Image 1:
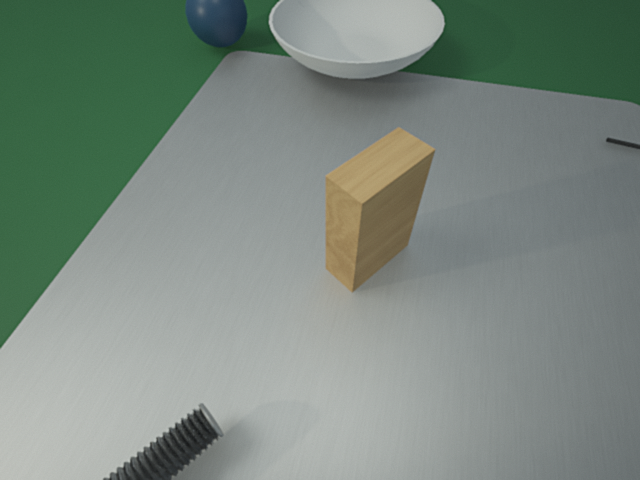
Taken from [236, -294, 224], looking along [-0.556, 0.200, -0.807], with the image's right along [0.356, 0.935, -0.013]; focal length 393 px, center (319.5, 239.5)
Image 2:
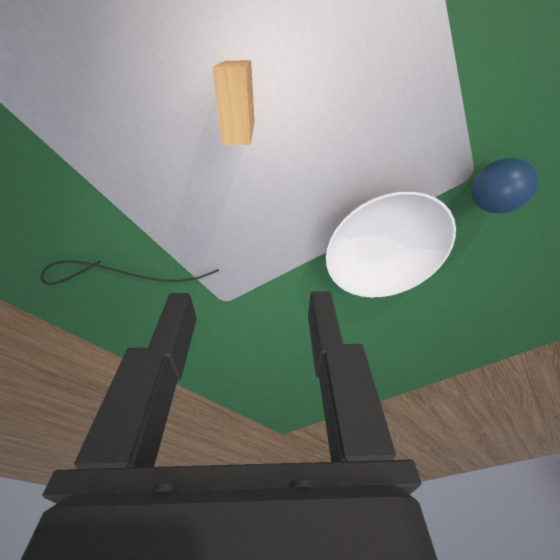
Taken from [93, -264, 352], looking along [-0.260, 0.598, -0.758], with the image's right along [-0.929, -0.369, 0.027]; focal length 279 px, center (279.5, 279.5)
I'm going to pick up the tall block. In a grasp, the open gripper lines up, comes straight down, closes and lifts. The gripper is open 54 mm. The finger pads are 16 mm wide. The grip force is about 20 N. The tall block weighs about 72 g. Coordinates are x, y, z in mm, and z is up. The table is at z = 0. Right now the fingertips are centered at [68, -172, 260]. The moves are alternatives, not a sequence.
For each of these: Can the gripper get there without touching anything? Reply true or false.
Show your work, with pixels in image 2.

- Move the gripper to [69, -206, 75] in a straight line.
Path of the gripper's tip: [251, 305] to [272, 132]
Height above the table: 260 mm to 75 mm
After 178 mm, a finger hits the tall block at [240, 127].
Answer: false

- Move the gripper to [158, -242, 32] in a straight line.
Path of the gripper's tip: [251, 305] to [189, 34]
Height above the table: 260 mm to 32 mm
After 195 mm, a finger hits the tall block at [235, 86].
Answer: false

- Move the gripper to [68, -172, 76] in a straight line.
Path of the gripper's tip: [251, 305] to [261, 168]
Height above the table: 260 mm to 76 mm
Nothing is in the way.
Answer: true

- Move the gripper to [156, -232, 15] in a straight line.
Path of the gripper's tip: [251, 305] to [193, 49]
Height above the table: 260 mm to 15 mm
After 190 mm, a finger hits the tall block at [237, 80].
Answer: false
